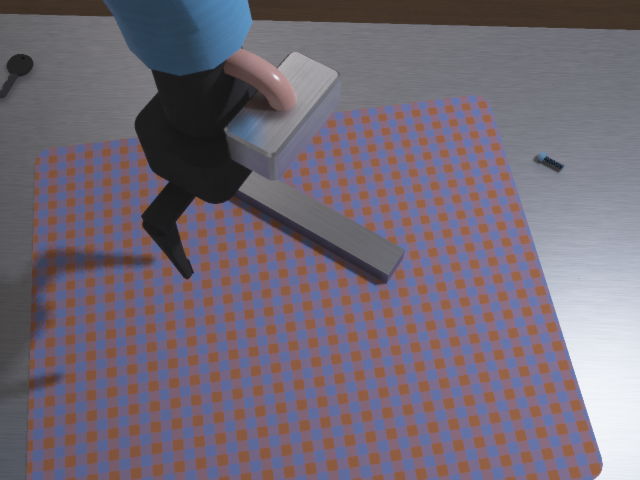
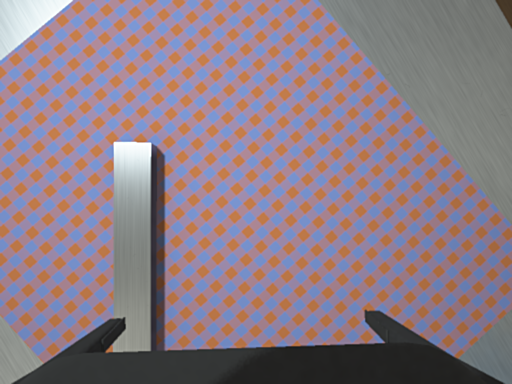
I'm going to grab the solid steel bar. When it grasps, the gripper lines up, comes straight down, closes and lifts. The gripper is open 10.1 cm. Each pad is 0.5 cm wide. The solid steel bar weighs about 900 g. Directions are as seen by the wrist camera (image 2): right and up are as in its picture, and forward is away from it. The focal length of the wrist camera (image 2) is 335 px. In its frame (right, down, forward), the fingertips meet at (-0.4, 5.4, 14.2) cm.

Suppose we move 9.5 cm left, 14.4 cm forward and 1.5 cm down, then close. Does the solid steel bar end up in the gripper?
Yes

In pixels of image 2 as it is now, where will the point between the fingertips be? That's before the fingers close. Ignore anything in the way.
(139, 272)

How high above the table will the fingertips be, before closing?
0.7 cm
